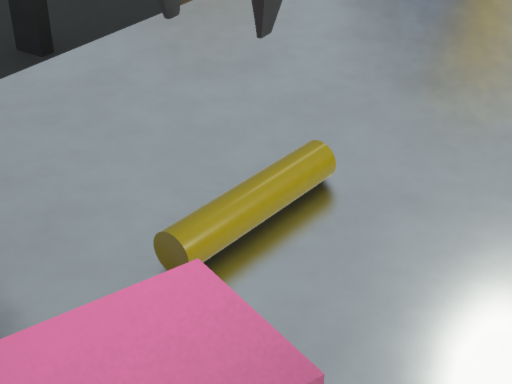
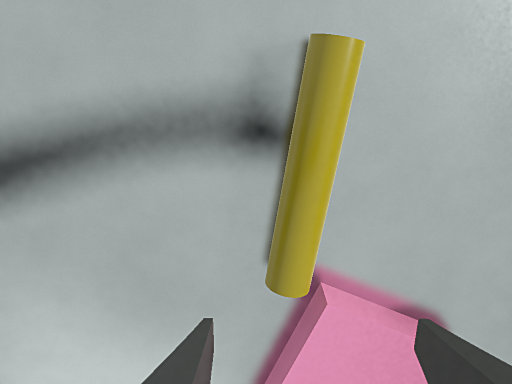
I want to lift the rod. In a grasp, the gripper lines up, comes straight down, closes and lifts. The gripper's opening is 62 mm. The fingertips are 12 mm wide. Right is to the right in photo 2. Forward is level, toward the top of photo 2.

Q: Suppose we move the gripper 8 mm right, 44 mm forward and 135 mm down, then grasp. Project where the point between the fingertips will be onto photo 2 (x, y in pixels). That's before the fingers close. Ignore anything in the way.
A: (298, 127)

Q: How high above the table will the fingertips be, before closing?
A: 7 mm

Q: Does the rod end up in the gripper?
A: Yes.
